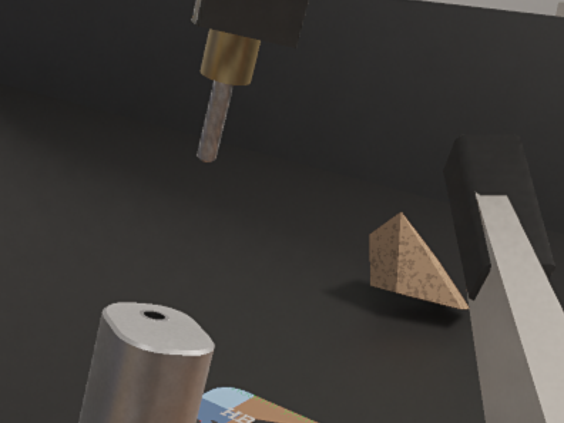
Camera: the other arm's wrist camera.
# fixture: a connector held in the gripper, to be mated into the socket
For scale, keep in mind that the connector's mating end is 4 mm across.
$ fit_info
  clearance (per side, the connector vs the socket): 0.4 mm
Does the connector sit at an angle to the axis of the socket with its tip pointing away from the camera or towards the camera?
away
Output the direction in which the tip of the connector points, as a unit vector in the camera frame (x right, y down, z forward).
[-0.21, 0.89, 0.40]
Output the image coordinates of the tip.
(205, 159)
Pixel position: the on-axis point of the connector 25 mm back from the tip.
(233, 42)
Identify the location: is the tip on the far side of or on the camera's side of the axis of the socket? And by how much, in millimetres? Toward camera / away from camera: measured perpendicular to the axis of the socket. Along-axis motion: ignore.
far side, 0.3 mm
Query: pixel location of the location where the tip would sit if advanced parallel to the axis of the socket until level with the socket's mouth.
(169, 318)
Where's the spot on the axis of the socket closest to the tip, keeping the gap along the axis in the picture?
(190, 156)
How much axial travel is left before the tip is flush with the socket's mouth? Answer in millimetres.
35.1 mm
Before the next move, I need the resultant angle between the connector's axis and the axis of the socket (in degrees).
12.1°
